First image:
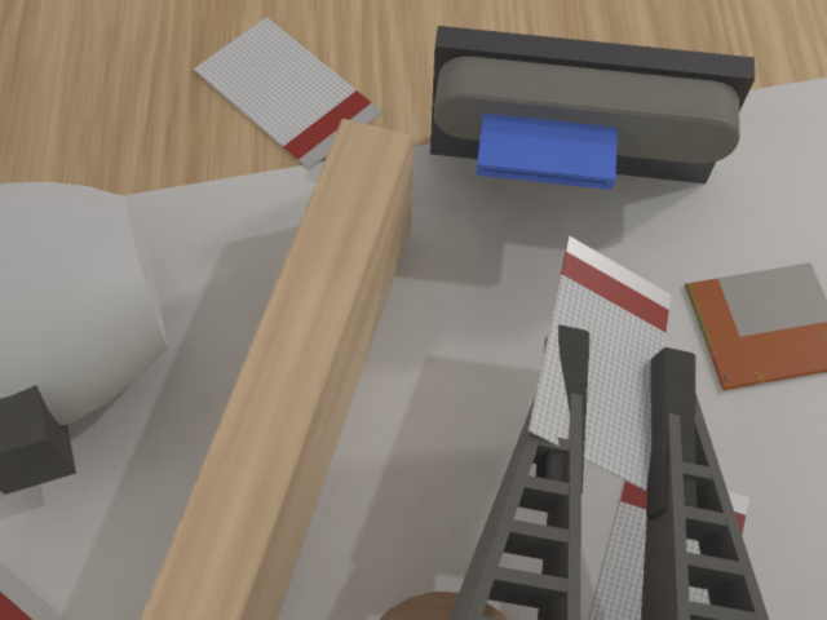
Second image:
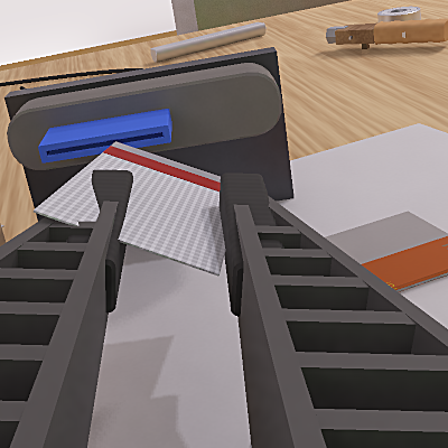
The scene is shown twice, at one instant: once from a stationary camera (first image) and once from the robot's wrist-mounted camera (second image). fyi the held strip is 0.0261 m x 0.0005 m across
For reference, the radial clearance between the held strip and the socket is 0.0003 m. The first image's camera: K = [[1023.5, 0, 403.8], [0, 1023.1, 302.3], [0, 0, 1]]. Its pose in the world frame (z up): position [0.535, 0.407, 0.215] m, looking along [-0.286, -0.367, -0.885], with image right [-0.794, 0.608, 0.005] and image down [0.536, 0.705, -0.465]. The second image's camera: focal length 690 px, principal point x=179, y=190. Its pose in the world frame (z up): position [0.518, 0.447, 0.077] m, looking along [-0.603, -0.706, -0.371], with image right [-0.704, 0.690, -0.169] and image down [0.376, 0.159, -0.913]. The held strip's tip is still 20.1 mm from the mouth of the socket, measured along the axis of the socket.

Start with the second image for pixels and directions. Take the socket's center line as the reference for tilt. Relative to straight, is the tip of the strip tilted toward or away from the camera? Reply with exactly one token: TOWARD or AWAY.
AWAY
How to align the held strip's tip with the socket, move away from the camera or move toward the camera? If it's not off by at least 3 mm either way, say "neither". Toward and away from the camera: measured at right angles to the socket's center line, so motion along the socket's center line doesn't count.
Away
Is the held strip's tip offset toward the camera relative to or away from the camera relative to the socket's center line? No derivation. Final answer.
Toward
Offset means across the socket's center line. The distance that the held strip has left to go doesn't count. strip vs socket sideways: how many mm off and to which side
15.8 mm, right
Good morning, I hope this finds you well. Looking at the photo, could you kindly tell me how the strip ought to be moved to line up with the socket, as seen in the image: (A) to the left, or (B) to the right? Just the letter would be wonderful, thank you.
A
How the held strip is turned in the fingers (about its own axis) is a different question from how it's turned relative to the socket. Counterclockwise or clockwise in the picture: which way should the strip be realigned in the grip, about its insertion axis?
counterclockwise
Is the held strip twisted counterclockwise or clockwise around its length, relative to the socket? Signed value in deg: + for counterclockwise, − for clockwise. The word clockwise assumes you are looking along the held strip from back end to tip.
-26
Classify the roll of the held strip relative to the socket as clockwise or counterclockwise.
Clockwise
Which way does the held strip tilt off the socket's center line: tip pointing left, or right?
Right
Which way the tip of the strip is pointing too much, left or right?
It points too much to the right.
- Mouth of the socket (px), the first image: x=544, y=177
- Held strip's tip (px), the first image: x=620, y=266
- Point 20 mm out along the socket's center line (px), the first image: x=538, y=256
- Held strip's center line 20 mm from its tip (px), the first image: x=607, y=344
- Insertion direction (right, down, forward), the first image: [0.13, -0.88, 0.46]
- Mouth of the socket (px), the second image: x=104, y=144
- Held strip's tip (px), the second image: x=178, y=163
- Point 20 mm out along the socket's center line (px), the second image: x=93, y=176
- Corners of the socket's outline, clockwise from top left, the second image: x=46, y=151, x=162, y=132, x=162, y=137, x=47, y=155
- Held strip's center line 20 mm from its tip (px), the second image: x=160, y=190
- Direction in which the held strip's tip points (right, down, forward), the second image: [0.15, -0.26, 0.95]
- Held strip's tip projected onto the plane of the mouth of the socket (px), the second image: x=178, y=132
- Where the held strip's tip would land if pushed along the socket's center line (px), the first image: x=623, y=186
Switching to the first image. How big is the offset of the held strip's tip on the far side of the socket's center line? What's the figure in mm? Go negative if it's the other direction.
+2.3
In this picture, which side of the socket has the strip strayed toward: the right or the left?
It has strayed toward the right.
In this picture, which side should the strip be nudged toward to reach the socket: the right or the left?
It should be nudged toward the left.
